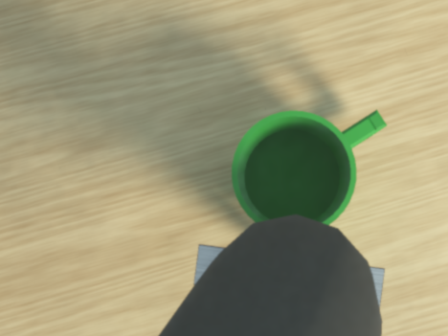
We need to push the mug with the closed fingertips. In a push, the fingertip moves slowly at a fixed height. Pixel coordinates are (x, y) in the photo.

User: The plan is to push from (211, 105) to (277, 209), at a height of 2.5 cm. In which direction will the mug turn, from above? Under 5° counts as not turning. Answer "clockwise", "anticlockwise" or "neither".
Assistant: anticlockwise

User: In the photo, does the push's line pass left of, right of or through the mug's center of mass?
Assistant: Left of it

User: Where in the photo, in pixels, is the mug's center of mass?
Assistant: (300, 170)

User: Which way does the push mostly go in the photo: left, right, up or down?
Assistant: down
